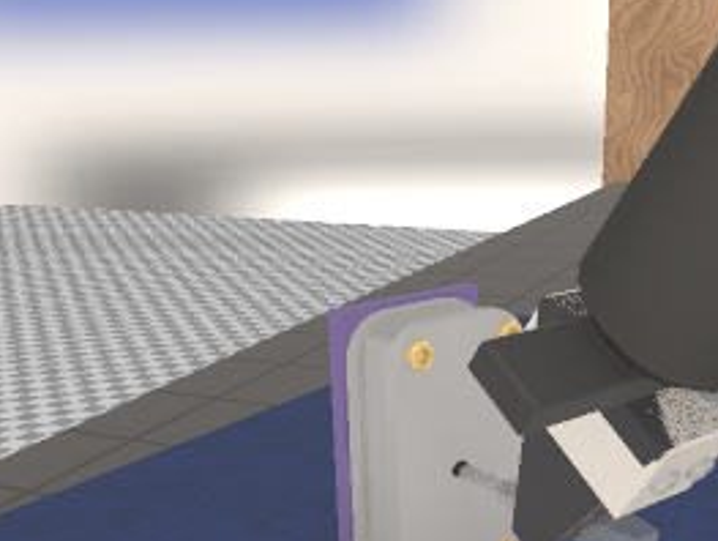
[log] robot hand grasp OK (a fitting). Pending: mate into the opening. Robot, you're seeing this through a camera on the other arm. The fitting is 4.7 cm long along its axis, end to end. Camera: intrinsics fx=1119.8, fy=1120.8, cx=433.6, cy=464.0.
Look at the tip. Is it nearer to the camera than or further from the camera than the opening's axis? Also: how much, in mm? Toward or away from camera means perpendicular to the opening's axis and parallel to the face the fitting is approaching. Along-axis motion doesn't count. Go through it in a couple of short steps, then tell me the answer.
Tip at (465, 470), opening at (460, 468)
Gap along the axis ≈ 1.7 mm
Pushed straight in, it lands at (460, 468)
Its miss has a component of 0.0 px further from the camera
Scale that way ≈ 3.42 px/mm
Offset = 0.0 / 3.42 = 0.0 mm
=> 0.0 mm
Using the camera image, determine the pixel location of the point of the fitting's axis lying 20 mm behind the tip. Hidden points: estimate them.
(536, 499)
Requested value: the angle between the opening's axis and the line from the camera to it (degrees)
46
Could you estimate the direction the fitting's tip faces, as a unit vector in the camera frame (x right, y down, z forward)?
[-0.65, -0.26, 0.71]
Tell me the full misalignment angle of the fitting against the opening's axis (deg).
0
